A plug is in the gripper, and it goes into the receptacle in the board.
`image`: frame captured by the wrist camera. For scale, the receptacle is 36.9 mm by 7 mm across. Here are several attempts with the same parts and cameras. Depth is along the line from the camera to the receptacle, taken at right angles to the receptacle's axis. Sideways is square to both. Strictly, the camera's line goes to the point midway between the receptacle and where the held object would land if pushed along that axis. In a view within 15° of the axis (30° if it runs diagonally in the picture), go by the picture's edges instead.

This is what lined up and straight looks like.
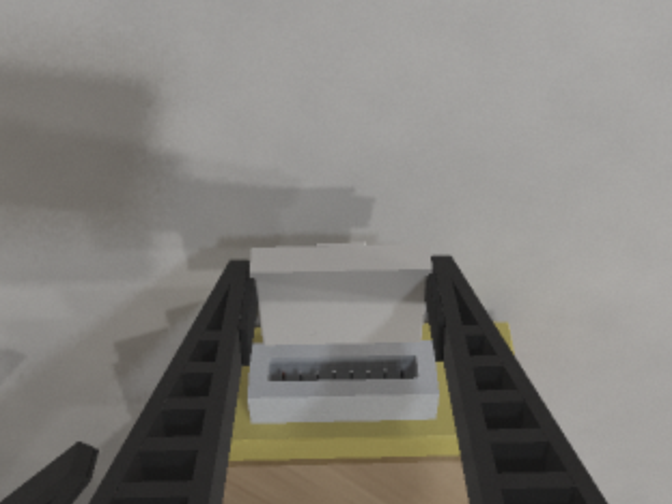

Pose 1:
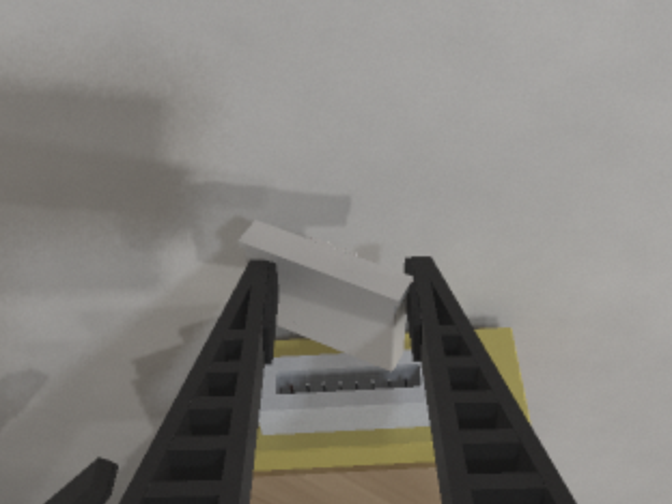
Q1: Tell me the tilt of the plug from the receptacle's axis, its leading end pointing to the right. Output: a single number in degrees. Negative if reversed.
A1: -3
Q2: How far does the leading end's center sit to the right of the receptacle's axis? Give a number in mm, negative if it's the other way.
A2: -3.7
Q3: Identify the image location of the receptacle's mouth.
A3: (347, 379)
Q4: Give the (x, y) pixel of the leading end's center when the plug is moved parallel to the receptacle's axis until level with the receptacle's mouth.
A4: (334, 386)
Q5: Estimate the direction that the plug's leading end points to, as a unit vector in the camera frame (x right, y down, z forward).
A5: [0.00, 0.71, 0.71]

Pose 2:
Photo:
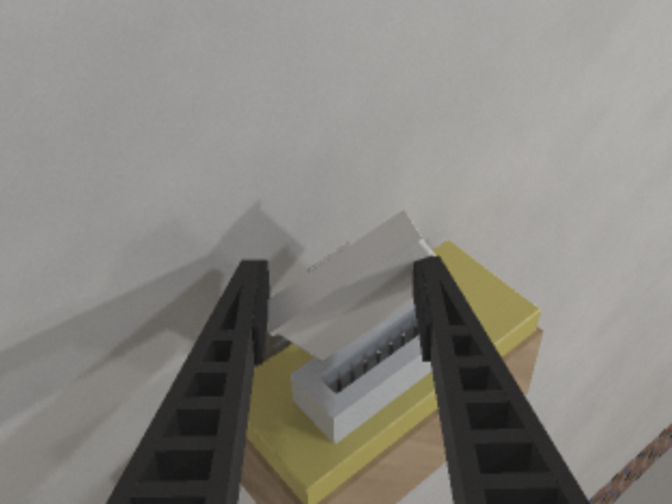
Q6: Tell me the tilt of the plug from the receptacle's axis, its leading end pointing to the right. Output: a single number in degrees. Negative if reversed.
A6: 21
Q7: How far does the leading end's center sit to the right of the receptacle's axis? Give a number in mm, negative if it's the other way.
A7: -1.6
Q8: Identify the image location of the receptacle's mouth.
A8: (384, 343)
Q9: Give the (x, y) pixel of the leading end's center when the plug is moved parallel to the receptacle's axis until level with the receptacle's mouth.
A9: (378, 337)
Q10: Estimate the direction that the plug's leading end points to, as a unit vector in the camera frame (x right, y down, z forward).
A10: [0.38, 0.40, 0.84]

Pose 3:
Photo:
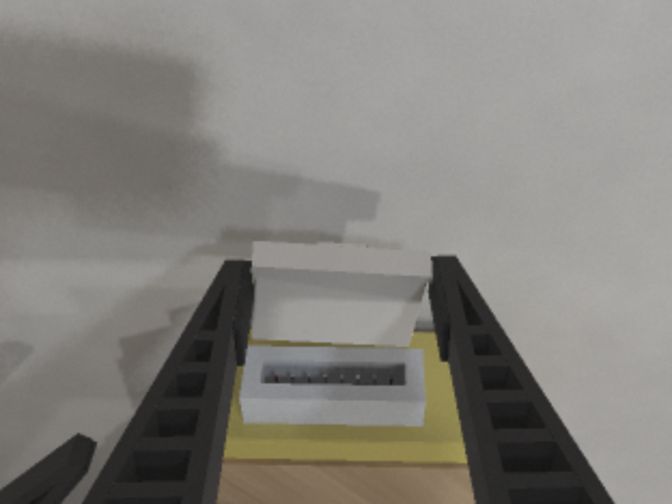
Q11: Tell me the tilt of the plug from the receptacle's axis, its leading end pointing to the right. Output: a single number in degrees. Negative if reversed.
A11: -7
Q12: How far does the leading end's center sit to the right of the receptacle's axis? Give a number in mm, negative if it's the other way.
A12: -0.2
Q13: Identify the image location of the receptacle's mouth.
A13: (333, 373)
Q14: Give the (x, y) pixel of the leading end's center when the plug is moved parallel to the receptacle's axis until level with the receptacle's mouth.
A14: (332, 381)
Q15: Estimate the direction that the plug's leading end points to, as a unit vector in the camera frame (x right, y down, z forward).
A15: [-0.12, 0.69, 0.71]

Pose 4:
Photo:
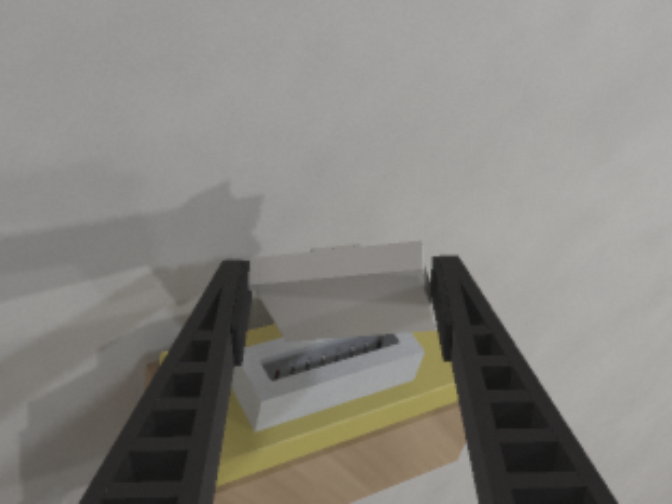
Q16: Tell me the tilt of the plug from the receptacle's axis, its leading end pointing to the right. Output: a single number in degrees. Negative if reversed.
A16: 22
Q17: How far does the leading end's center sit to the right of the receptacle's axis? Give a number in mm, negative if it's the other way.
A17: 4.8
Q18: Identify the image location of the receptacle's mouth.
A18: (332, 351)
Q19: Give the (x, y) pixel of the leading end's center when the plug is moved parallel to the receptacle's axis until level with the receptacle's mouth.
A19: (350, 360)
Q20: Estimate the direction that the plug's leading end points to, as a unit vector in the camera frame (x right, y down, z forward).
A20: [0.24, 0.60, 0.77]

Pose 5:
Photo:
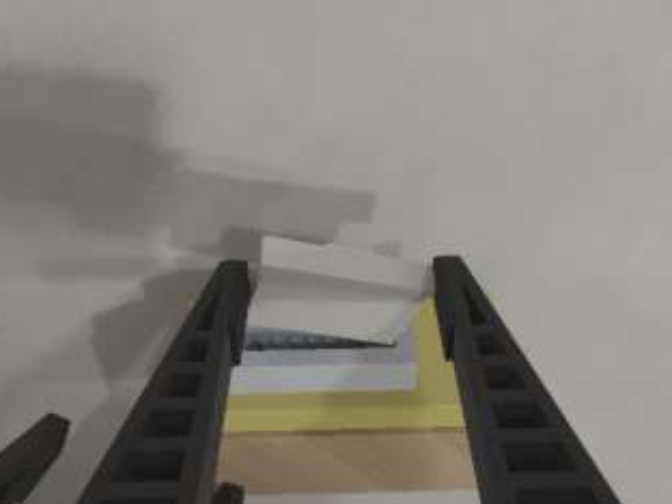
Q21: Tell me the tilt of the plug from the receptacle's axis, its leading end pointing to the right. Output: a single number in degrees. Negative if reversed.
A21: -17
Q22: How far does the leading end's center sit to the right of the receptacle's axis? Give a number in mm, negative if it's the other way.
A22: 0.0
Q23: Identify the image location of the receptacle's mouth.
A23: (319, 337)
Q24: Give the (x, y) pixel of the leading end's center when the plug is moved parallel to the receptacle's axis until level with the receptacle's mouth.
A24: (319, 337)
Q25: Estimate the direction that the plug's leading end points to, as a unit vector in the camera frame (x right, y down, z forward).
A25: [-0.30, 0.56, 0.77]

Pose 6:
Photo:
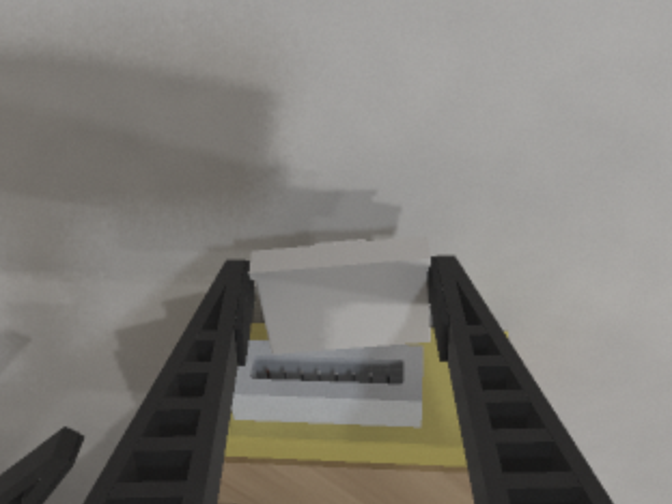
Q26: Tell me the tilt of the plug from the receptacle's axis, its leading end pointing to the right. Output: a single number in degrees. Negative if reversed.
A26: 3
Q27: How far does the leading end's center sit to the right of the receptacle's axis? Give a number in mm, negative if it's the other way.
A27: 6.1
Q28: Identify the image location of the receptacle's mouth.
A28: (327, 369)
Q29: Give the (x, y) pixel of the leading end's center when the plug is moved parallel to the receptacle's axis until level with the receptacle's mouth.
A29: (352, 367)
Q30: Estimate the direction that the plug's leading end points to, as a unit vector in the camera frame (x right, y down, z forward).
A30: [0.10, 0.78, 0.62]

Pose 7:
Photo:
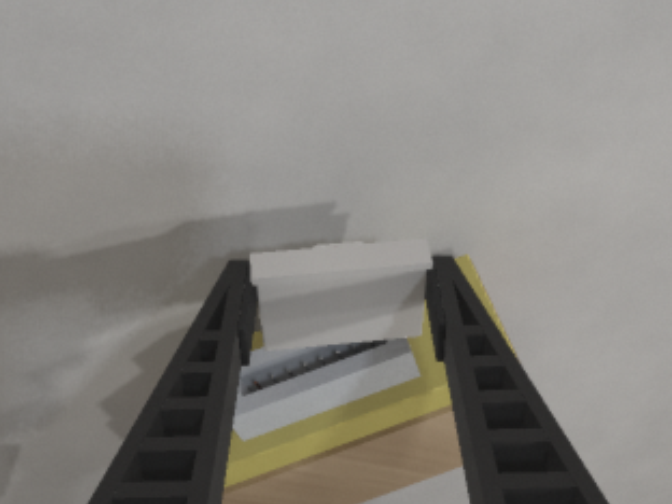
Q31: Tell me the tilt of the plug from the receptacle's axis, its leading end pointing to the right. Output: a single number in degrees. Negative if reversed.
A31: -15
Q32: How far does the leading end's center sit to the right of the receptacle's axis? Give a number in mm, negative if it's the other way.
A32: 9.2
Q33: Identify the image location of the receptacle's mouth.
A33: (311, 358)
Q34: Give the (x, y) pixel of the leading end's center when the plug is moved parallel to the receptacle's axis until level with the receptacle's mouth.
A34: (347, 344)
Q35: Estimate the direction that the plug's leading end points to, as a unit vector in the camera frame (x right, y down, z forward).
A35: [0.00, 0.71, 0.71]
